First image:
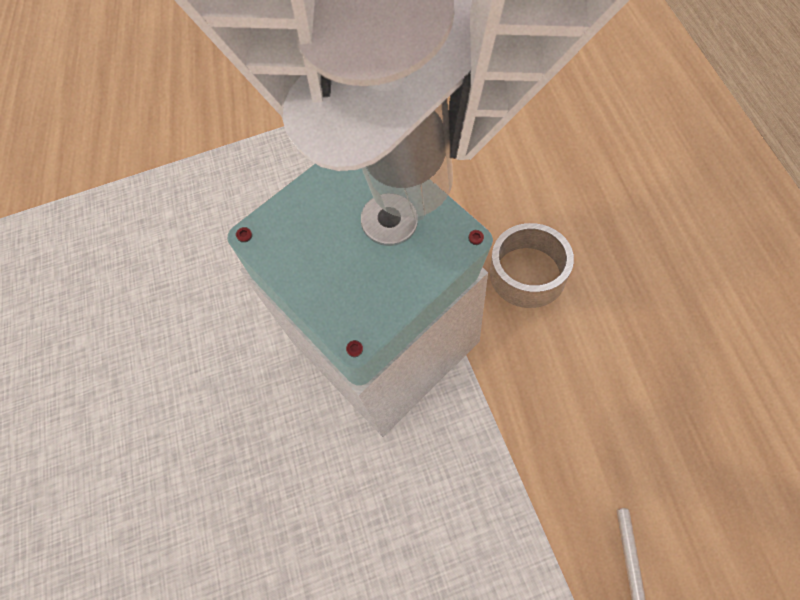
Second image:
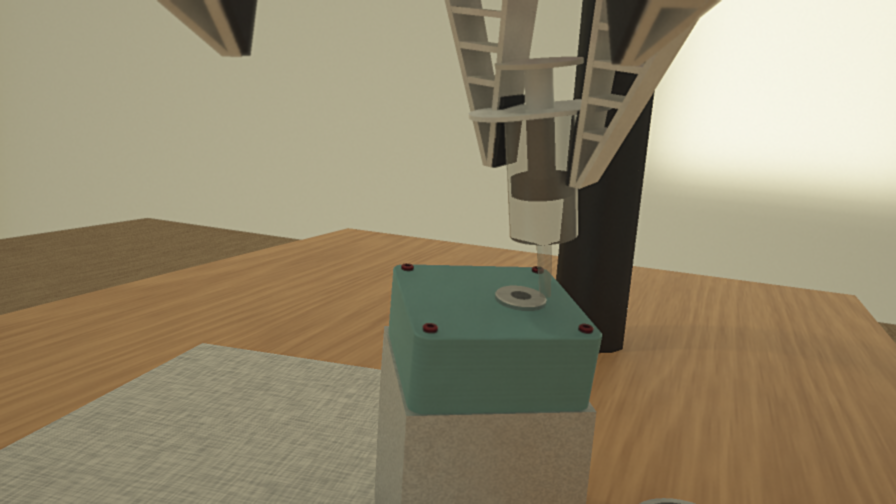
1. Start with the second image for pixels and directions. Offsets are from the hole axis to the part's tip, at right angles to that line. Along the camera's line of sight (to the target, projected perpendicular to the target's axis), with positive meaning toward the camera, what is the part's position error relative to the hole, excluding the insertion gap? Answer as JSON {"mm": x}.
{"mm": 4.3}

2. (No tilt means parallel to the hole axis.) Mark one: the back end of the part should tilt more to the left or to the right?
right

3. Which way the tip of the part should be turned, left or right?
It should be turned to the left.

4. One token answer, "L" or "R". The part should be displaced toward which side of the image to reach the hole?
L

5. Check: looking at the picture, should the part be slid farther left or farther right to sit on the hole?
Farther left

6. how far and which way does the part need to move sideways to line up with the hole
8.6 mm left
